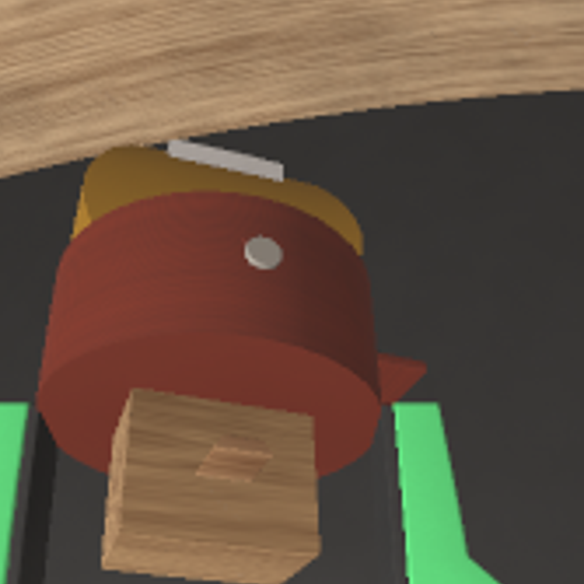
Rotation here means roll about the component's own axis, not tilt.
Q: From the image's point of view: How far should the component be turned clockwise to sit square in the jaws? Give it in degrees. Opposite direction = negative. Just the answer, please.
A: -18

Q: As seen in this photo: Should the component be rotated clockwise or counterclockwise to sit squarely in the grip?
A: counterclockwise

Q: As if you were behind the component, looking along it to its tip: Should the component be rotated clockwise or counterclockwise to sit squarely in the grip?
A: counterclockwise

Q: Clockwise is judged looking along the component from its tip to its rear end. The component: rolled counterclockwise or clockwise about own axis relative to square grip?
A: counterclockwise
